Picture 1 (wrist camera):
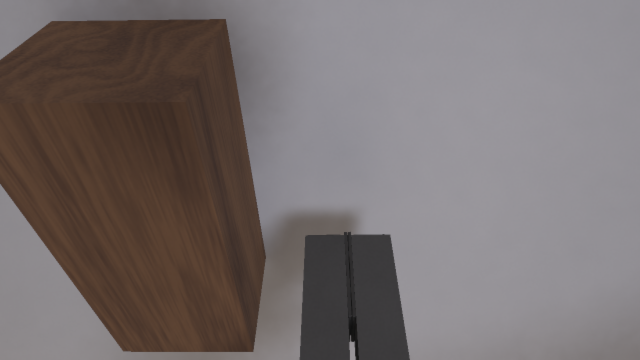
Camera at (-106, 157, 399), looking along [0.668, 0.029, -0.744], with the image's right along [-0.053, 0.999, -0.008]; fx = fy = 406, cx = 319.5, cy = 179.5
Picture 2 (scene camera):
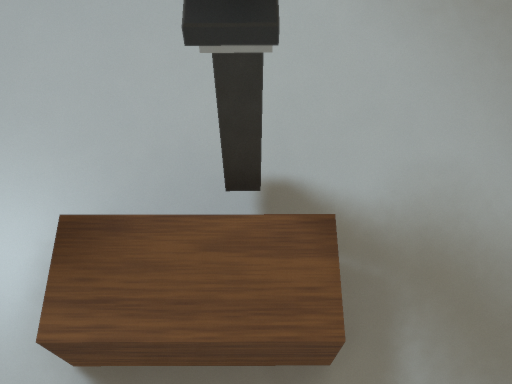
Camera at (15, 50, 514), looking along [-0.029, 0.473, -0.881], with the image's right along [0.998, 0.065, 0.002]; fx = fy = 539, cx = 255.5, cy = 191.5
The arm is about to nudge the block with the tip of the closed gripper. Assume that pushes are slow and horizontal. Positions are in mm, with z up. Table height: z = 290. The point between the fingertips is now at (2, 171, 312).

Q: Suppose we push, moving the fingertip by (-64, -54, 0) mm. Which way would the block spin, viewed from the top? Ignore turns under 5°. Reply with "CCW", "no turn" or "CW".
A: CCW

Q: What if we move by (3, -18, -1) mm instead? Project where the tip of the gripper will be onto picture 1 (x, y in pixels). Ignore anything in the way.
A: (293, 246)

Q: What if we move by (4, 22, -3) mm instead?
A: (409, 248)
